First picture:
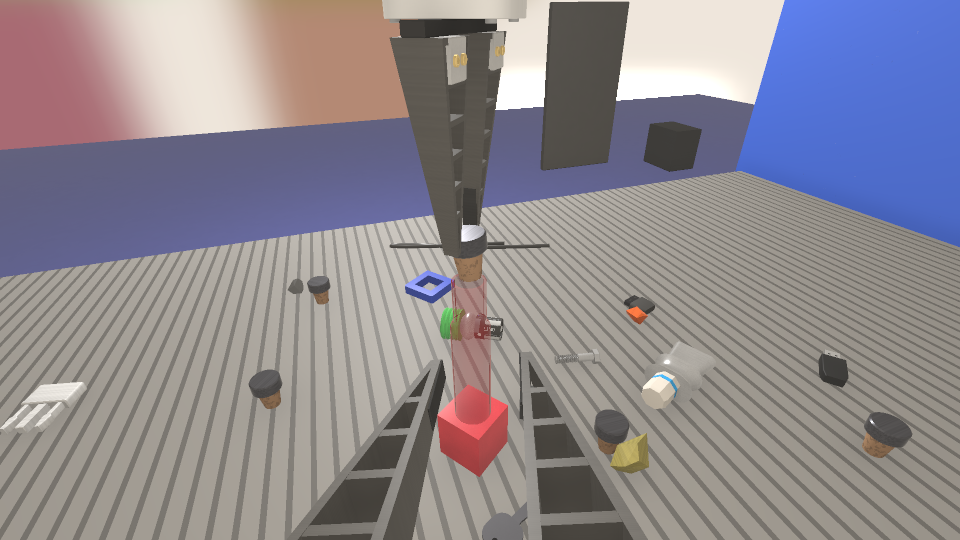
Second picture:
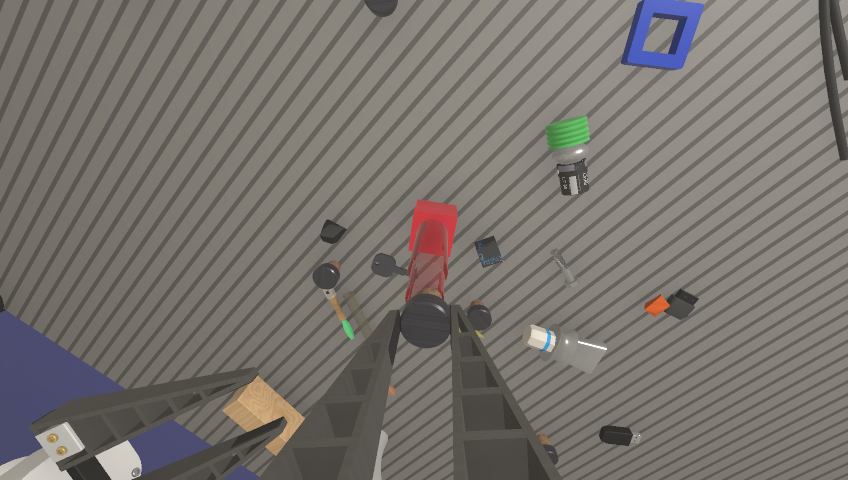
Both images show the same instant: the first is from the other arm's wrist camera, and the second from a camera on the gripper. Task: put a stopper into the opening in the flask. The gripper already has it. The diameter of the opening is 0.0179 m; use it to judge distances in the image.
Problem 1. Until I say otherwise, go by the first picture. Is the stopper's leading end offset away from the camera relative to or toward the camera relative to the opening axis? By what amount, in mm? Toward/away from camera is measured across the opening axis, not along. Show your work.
The first picture: leading end at [470, 276], opening at [468, 280]
The second picture: leading end at [429, 299], opening at [424, 298]
Let g be the gap along the axis, d the offset away from the first picture's camera, and s the offset to the right in the first picture
s ≈ 1.2 mm
In the first picture it looks 2.8 mm out along the axis: 0.85 g + 0.52 d = 2.8
In the second picture it looks 3.0 mm across the axis (right is positive): 0.81 d + 0.58 s = 3.0
Solving: g = 1.6 mm, d = 2.8 mm
Answer: away, 2.8 mm
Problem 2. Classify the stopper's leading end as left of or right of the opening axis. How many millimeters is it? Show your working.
Leading end at [470, 276], opening at [468, 280]
Gap along the axis ≈ 1.6 mm
Pushed straight in, it lands at [470, 278]
Its miss has a component of 1.9 px right
Scale that way ≈ 1.65 px/mm
Offset = 1.9 / 1.65 = 1.2 mm
Answer: right, 1.2 mm
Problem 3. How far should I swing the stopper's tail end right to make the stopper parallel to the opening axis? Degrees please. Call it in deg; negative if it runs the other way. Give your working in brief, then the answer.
Leading end at [470, 276]
20 mm back along its center line: [466, 246]
If it were straight, that would be at [469, 246]
The difference has a component of 2.8 px left
At about 1.71 px/mm, that's 2.8 / 1.71 = 1.6 mm
Its tail end leans asin(1.6 / 20) = 5° that way, so its leading end points right
Answer: 5
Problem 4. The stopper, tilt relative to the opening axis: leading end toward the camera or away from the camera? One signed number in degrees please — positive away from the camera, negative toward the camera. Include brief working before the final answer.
If it were straight, the stopper would be seen about 59° from end-on
It's seen about 59° from end-on
Its tail end leans 59 - 59 = 0°
Answer: 0
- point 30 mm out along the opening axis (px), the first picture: [467, 235]
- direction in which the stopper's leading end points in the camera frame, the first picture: [0.10, 0.86, 0.50]
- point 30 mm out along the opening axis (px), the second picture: [420, 330]
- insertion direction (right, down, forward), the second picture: [0.06, -0.34, 0.94]
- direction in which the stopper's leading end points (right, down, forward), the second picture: [0.10, -0.26, 0.96]
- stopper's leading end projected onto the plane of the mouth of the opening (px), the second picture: [429, 298]
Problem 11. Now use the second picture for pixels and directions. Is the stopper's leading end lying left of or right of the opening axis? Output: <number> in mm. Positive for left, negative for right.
-3.0
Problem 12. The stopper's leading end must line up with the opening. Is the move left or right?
left
